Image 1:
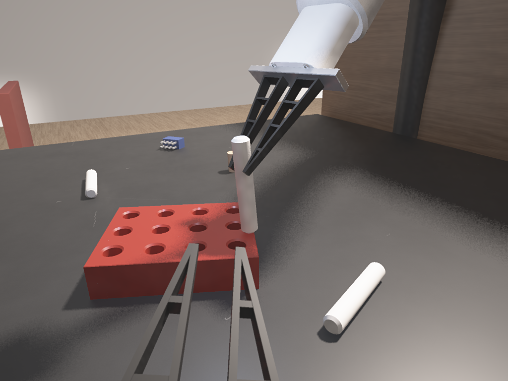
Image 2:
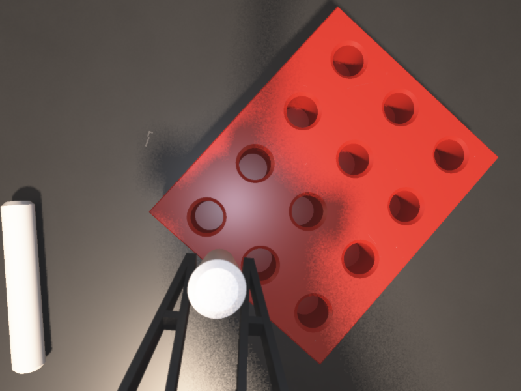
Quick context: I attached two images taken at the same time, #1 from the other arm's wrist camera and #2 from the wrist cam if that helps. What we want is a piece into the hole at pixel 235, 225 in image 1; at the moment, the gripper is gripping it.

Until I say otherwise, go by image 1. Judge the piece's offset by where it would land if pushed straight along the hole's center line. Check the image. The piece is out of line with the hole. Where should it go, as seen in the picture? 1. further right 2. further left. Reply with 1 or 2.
2
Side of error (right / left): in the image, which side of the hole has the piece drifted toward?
Right
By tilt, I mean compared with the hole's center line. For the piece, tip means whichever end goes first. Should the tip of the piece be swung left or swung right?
It should be swung left.
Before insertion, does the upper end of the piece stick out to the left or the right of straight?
left
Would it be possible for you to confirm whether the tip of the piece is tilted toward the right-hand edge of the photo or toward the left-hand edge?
It is tilted toward the right-hand edge.
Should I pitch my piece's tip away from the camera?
No.
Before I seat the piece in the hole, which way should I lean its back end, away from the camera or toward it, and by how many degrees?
Away from the camera, by 2 degrees.
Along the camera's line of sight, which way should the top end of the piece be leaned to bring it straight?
Away from the camera
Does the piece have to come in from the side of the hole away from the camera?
No
